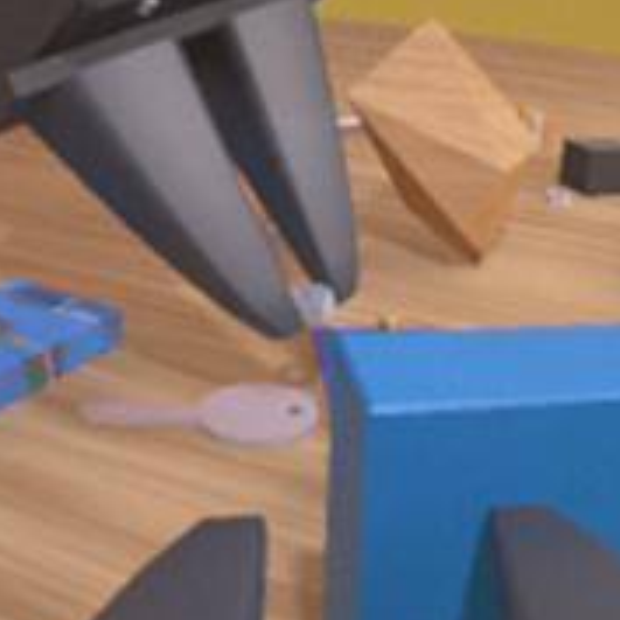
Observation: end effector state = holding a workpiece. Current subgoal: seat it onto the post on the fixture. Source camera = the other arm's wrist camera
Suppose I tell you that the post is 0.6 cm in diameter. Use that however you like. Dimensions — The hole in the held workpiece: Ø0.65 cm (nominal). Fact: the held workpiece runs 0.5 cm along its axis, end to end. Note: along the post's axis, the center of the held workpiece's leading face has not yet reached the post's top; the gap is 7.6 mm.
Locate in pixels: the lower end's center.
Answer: [310, 314]

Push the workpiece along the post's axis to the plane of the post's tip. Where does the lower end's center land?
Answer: [309, 345]

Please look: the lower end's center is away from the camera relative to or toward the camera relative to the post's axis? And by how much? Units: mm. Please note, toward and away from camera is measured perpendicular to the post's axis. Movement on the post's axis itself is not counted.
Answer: 19.6 mm toward

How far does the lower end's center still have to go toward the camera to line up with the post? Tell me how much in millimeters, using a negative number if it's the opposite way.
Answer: -19.6

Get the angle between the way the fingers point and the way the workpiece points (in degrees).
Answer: 32.5

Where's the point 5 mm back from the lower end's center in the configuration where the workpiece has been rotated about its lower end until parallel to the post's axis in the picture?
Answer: [311, 293]

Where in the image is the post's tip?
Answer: [389, 316]

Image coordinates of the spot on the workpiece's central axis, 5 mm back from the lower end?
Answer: [308, 295]

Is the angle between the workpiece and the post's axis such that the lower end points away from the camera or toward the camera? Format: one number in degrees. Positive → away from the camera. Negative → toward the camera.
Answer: +8.0

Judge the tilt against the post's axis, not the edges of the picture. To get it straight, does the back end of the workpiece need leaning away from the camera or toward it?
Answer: Away from the camera

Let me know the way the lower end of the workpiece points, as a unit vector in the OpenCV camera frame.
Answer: [0.07, 0.85, 0.52]

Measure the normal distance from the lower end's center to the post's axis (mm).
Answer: 26.8
